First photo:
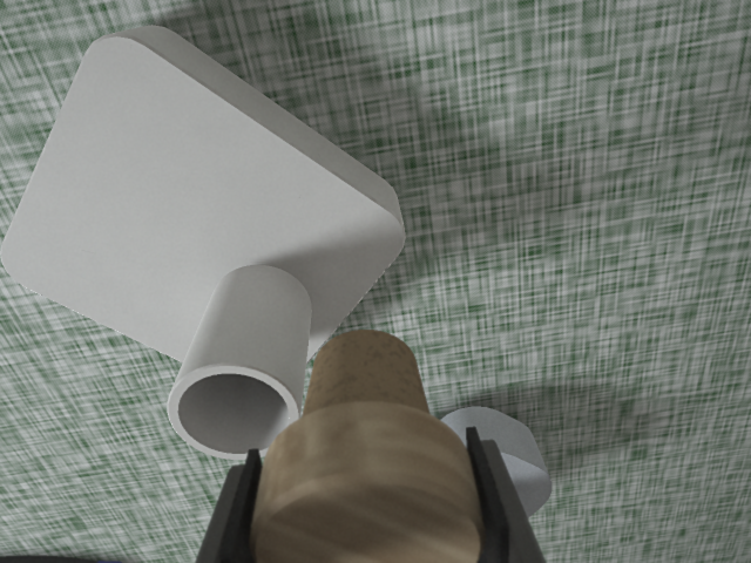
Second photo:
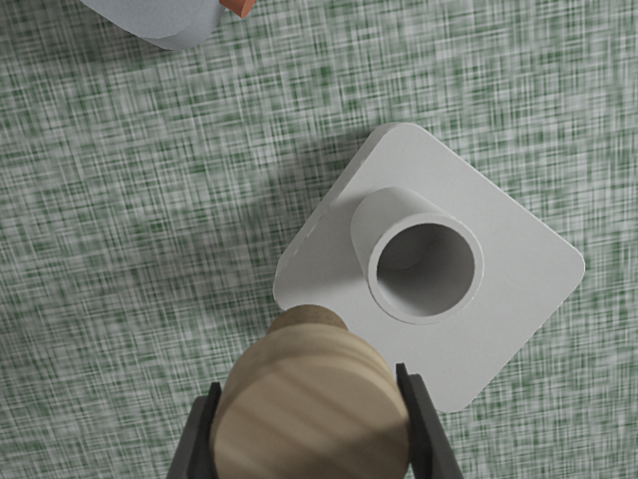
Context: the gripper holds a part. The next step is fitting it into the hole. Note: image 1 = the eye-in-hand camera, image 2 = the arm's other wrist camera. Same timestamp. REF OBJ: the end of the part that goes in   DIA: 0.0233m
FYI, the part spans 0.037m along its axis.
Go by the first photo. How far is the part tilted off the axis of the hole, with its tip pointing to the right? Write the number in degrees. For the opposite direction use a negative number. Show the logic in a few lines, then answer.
Tip at (365, 370)
30 mm back along its center line: (367, 506)
If it were straight, that would be at (371, 502)
The difference has a component of 2.8 px to the left
At about 6.65 px/mm, that's 2.8 / 6.65 = 0.4 mm
Its rear end leans asin(0.4 / 30) = 1° that way, so its tip points to the right
So: 1

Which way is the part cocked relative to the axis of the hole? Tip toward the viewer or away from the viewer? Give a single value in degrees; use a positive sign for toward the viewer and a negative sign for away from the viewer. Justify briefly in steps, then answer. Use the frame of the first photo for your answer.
If it were straight, the part would be seen about 40° from end-on
It's seen about 42° from end-on
Its rear end leans 42 - 40 = 2° away from the viewer, so its tip points toward the viewer
So: 2

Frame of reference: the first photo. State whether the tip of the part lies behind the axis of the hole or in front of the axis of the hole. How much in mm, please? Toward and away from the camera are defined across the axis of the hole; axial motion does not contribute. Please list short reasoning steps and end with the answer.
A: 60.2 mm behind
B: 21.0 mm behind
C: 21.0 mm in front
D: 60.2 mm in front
The first photo: tip at (365, 370), hole at (234, 415)
The second photo: tip at (308, 344), hole at (425, 271)
Let g be the gap along the axis, d the offset away from the first photo's camera, and s the offset to the right in the first photo
s ≈ 25.8 mm
In the first photo it looks -13.1 mm out along the axis: 0.72 g + 0.69 d - 0.1 s = -13.1
In the second photo it looks -2.5 mm out along the axis: 0.41 g - 0.61 d - 0.68 s = -2.5
Solving: g = 5.5 mm, d = -21.0 mm
So: C

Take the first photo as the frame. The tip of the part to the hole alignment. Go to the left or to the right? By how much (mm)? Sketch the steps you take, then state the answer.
Tip at (365, 370), hole at (234, 415)
Gap along the axis ≈ 5.5 mm
Pushed straight in, it lands at (364, 353)
Its miss has a component of 121.6 px to the right
Scale that way ≈ 4.71 px/mm
Offset = 121.6 / 4.71 = 25.8 mm
So: 25.8 mm left
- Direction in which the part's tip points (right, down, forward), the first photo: [-0.03, -0.53, 0.85]
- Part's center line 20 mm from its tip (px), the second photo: (310, 391)
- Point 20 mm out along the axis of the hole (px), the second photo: (451, 304)
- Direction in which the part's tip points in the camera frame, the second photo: [-0.04, -0.23, 0.97]
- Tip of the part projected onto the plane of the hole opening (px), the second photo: (308, 334)

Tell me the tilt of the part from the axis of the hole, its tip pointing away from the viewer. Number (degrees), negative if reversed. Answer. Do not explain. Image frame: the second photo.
1

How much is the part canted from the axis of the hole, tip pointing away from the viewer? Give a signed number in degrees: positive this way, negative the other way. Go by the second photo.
1
